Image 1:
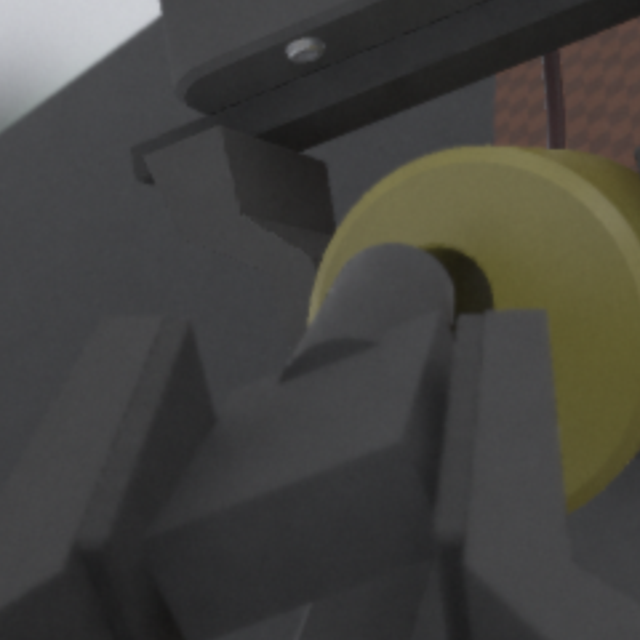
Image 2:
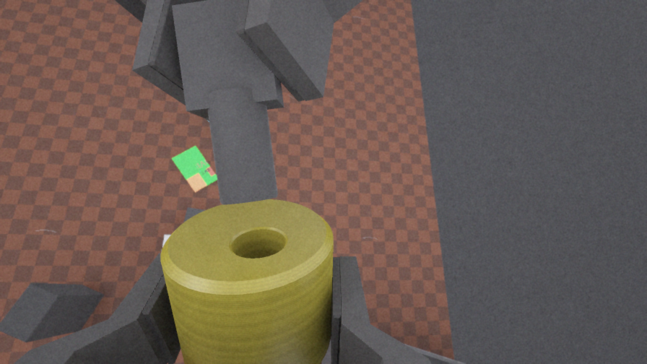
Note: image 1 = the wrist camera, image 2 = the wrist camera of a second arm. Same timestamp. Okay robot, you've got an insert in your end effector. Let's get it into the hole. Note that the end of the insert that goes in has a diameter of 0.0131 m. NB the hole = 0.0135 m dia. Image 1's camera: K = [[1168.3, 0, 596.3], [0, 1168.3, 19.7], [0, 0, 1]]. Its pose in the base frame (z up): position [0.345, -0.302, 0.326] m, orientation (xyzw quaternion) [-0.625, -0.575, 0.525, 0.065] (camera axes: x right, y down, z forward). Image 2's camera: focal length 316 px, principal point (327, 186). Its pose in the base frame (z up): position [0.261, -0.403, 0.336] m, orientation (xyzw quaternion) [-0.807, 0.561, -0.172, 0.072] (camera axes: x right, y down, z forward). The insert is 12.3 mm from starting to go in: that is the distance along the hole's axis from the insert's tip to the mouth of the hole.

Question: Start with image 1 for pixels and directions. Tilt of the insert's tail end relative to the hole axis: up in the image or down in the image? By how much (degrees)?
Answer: 20° down

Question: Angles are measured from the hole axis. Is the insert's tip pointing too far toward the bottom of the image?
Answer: No

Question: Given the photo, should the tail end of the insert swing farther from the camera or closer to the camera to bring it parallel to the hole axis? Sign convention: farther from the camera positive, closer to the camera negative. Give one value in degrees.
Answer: 10

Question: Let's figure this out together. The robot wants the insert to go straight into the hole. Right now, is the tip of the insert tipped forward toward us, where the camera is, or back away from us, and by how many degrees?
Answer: Back away from us, 10 degrees.
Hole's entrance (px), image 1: (437, 306)
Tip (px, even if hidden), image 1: (394, 299)
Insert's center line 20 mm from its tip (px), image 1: (359, 387)
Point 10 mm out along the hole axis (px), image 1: (402, 317)
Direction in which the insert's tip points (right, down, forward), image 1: [-0.01, -0.16, 0.99]
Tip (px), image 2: (249, 200)
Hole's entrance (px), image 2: (258, 241)
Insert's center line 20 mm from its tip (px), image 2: (238, 114)
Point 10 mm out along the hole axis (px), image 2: (255, 205)
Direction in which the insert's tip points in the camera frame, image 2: [0.12, 0.99, 0.04]
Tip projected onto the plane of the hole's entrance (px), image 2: (254, 245)
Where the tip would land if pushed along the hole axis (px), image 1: (438, 287)

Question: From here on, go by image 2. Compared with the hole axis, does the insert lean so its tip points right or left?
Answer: Right
